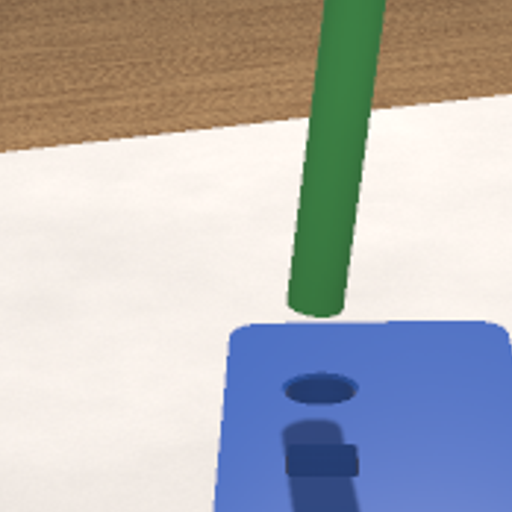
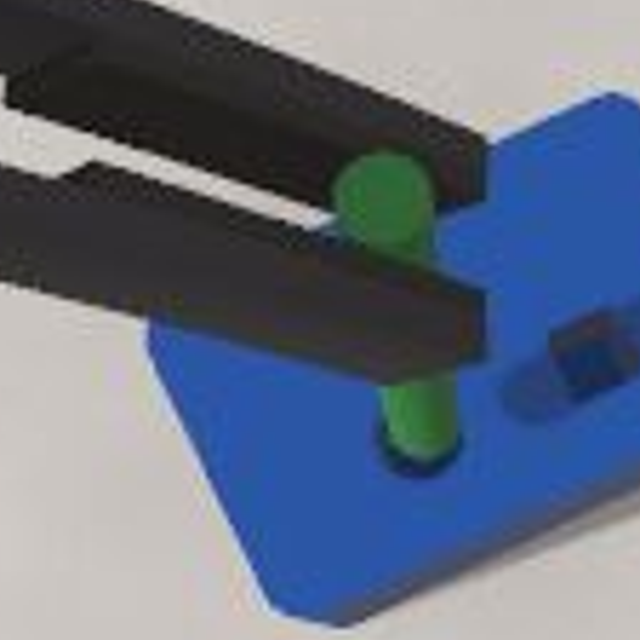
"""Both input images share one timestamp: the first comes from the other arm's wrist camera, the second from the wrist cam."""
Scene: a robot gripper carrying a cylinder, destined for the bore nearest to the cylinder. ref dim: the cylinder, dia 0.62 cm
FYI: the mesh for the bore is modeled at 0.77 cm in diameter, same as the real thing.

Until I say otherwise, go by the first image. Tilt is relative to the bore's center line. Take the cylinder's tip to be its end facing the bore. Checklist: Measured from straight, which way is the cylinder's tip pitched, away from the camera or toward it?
The tip is pitched 3° away from the camera.
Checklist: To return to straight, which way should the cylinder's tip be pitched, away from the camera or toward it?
The tip should be pitched 3° toward the camera.
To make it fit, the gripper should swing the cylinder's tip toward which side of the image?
Right
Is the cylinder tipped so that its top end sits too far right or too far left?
right
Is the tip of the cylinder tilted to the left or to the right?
The tip is tilted to the left.
